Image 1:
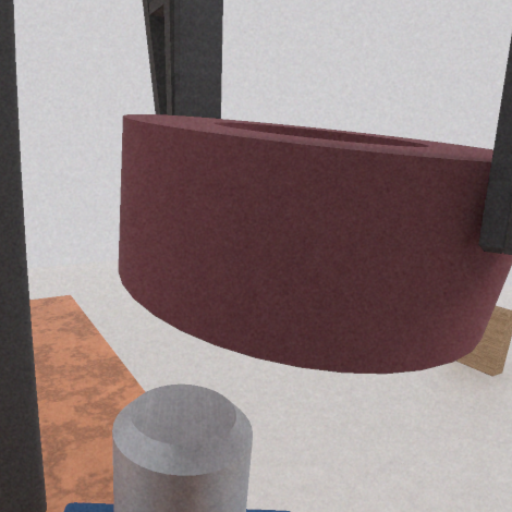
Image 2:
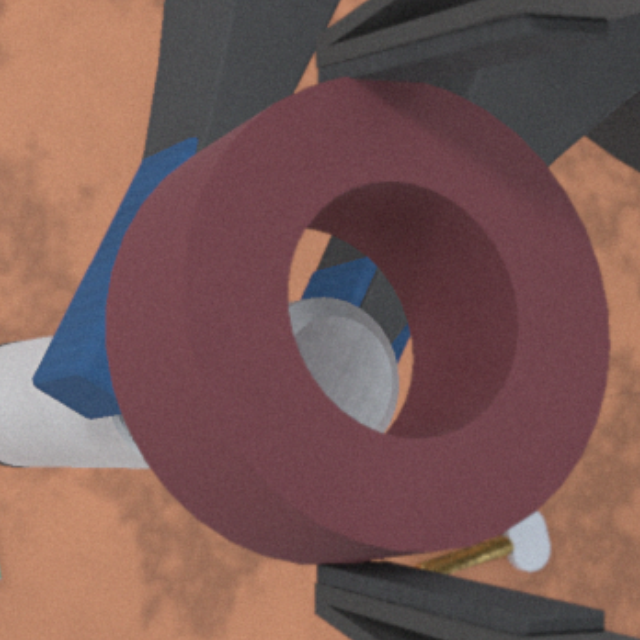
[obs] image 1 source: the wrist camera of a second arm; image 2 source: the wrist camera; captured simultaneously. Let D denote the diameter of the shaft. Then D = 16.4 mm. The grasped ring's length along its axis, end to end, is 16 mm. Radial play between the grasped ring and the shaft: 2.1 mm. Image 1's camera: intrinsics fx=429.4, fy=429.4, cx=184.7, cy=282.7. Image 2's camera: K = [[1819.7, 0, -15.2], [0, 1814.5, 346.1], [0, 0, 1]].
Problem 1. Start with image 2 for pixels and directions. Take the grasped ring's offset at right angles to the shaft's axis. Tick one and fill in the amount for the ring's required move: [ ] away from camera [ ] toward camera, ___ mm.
Away from camera, 11.4 mm
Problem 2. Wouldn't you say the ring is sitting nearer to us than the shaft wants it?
Yes
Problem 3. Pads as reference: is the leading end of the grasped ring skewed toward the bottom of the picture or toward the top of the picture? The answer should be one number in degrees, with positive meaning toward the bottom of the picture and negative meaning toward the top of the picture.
11
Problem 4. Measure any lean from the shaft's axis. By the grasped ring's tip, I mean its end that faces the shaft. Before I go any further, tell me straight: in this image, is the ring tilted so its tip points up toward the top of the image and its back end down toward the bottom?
No
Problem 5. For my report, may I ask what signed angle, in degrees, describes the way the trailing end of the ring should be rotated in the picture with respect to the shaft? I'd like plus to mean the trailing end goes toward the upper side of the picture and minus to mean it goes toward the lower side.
-7°
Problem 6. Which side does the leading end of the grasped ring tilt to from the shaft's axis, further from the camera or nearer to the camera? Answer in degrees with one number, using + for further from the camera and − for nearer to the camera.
-1
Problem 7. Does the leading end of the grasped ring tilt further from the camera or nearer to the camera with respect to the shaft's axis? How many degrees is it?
1° nearer
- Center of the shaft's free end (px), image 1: (183, 411)
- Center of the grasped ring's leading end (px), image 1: (287, 277)
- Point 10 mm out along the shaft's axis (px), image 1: (186, 331)
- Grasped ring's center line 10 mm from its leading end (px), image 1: (304, 189)
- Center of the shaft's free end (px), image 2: (336, 379)
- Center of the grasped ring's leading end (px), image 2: (308, 344)
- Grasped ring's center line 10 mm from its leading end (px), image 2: (368, 322)
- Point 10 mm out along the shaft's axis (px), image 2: (392, 375)
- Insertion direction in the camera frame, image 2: [-0.33, 0.06, 0.94]
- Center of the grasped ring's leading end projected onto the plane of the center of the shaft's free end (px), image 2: (226, 353)
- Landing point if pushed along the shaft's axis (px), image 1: (274, 397)
